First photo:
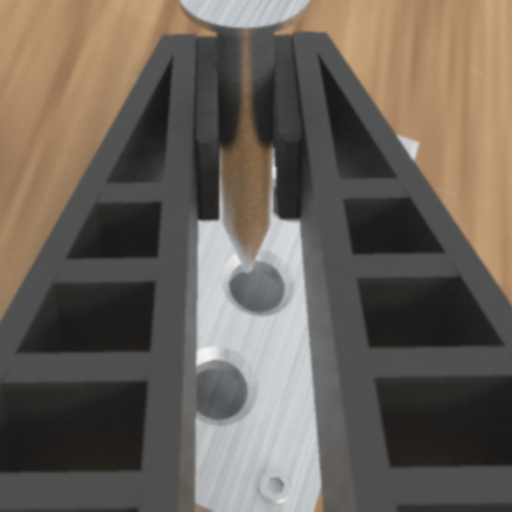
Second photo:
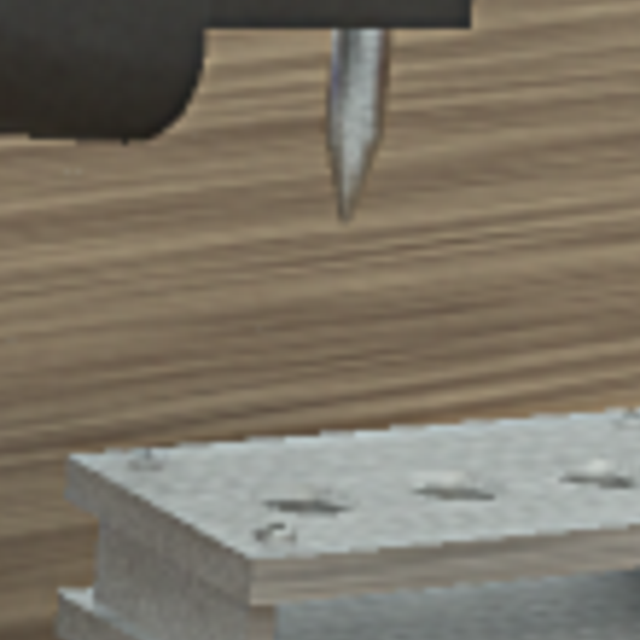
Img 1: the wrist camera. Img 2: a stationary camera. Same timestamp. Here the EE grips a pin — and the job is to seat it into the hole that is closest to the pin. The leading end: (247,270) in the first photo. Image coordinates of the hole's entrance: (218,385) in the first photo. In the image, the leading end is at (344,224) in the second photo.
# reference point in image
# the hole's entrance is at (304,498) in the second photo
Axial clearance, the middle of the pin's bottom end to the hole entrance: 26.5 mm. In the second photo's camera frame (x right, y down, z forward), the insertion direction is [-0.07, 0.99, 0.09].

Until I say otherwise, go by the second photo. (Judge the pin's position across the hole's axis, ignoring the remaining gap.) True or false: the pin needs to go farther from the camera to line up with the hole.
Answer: False

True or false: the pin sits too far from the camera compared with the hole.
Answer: True

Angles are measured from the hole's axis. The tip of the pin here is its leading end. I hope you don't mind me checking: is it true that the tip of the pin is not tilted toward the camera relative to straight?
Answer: No

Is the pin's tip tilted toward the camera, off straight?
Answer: Yes.

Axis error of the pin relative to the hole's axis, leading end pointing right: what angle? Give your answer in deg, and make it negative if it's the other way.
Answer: -1.5
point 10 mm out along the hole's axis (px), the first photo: (228,353)
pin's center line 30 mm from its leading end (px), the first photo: (245,70)
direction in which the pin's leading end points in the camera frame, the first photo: [0.02, 0.83, 0.56]
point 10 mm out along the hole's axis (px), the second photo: (311,396)
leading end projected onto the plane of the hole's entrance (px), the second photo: (324,493)
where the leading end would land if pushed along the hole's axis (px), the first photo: (219,364)

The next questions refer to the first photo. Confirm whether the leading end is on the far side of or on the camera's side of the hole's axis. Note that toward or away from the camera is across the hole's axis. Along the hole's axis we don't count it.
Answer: far side
